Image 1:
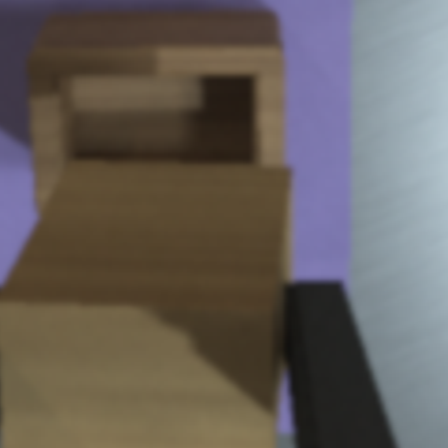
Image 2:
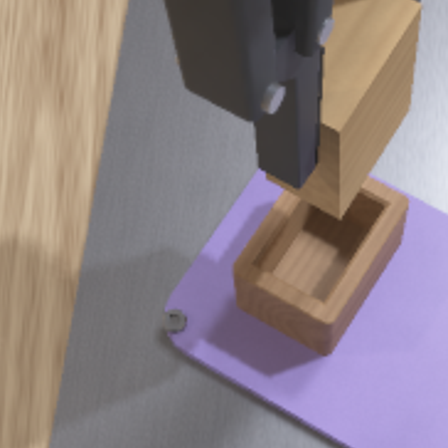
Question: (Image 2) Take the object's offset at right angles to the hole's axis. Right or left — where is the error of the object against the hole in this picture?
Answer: Right

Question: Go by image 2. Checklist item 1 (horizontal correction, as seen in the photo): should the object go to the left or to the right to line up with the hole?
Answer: Left

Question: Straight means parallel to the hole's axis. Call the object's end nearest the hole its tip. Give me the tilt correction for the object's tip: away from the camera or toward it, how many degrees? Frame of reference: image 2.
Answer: Toward the camera, 5°

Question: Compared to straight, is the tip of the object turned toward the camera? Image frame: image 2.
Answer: No

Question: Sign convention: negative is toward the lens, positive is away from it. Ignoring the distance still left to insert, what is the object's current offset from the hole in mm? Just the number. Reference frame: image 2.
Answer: 4.5

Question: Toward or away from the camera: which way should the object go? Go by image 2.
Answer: Toward the camera

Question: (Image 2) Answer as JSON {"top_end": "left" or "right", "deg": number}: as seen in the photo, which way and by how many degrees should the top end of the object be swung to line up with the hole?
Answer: {"top_end": "right", "deg": 2}

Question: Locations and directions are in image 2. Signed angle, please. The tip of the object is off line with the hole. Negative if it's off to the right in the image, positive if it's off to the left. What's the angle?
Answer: -2°

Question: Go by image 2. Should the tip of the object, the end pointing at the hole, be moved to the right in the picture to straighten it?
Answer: No
